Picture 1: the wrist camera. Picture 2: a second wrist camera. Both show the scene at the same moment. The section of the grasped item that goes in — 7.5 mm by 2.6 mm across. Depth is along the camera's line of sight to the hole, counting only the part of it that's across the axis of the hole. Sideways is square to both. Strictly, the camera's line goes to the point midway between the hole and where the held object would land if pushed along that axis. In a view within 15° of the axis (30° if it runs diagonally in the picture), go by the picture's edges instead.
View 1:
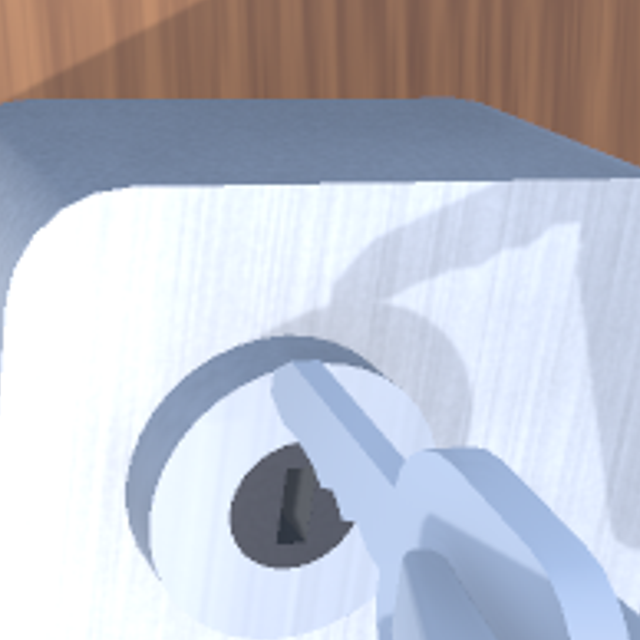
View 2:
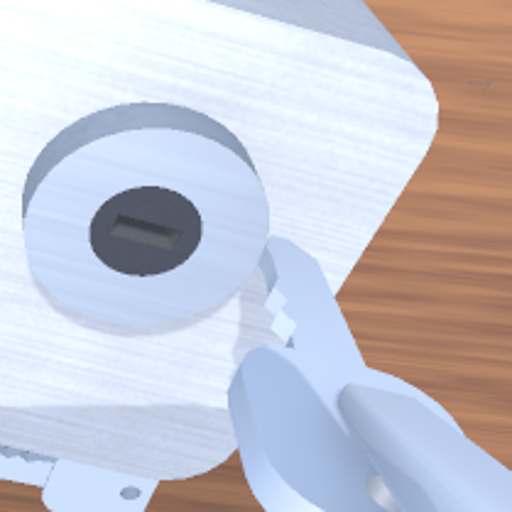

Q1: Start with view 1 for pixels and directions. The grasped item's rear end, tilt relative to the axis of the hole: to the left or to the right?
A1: left

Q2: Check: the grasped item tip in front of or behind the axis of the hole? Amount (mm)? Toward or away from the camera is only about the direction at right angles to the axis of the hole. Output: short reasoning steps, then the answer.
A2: View 1: leading end at [285, 381], hole at [296, 505]
View 2: leading end at [275, 246], hole at [145, 232]
Let g be the gap along the axis, d the offset away from view 1's camera, and s the offset to the right in view 1
s ≈ 7.1 mm
In view 1 it looks -8.3 mm out along the axis: 0.67 g + 0.74 d - 0.03 s = -8.3
In view 2 it looks 14.3 mm across the axis (right is positive): -0.97 d + 0.24 s = 14.3
Solving: g = 2.3 mm, d = -13.0 mm
=> 13.0 mm in front

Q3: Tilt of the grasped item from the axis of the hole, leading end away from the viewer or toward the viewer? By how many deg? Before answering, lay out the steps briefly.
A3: If it were straight, the grasped item would be seen about 38° from end-on
It's seen about 38° from end-on
Its rear end leans 38 - 38 = 0°
=> 0°

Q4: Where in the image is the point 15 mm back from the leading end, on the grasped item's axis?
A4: [363, 480]

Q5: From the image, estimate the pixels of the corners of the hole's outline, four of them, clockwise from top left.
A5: [286, 468], [317, 466], [306, 542], [275, 544]

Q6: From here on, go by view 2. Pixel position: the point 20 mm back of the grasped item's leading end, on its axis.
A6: [320, 358]

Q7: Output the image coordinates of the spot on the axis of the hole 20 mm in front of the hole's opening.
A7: [172, 351]

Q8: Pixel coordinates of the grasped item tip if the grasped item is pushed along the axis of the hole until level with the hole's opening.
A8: [270, 234]

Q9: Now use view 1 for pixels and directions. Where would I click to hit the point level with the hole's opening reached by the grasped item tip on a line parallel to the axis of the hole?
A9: [273, 369]

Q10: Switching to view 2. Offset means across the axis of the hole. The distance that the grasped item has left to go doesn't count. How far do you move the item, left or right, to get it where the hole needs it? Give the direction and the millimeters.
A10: 13.9 mm left
